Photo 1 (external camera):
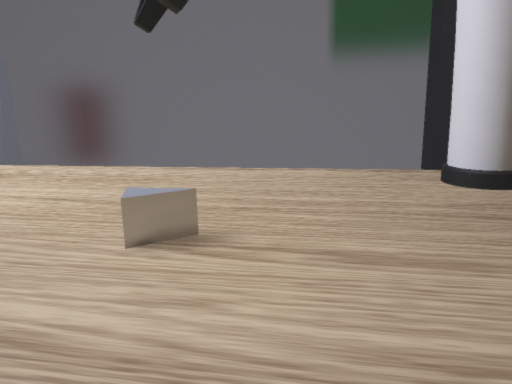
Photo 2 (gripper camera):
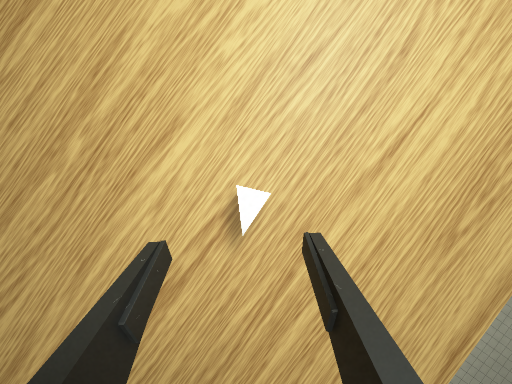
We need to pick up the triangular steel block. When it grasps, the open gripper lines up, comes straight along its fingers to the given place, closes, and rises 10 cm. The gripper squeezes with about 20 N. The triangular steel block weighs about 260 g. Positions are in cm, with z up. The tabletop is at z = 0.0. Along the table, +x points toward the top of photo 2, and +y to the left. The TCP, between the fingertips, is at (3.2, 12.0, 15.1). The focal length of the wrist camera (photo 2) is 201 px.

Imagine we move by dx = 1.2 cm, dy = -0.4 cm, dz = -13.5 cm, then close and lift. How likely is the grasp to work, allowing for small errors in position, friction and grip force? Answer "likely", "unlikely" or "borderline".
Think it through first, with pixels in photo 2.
Open fingertips: (222, 204) and (277, 201)
Their height above the table: 1.6 cm
Way in: clear.
The fingers overlap it by 2.6 cm from their tips.
Width at the pads: 2.9 cm
Once gripped, the pads press on it about 20° from head-on.
Weight: about 260 g
Center of mass: (250, 203)
The pads can hold that.
Answer: likely

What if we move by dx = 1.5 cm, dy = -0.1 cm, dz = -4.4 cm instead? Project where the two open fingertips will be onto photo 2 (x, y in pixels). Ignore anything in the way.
(197, 209) and (288, 204)

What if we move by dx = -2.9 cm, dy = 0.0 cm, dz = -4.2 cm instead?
(195, 273) and (287, 267)

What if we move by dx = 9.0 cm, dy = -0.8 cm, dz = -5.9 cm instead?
(212, 110) and (294, 106)

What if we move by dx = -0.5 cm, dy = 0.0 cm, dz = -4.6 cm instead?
(196, 237) and (286, 232)
